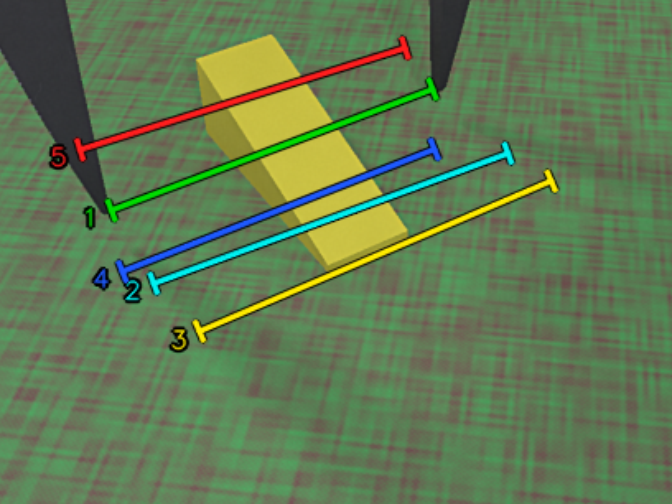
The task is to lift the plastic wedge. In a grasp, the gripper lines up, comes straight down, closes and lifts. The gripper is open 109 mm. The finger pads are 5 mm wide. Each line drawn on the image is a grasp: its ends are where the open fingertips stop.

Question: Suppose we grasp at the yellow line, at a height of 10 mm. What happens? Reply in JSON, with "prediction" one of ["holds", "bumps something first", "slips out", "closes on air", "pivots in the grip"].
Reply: {"prediction": "closes on air"}
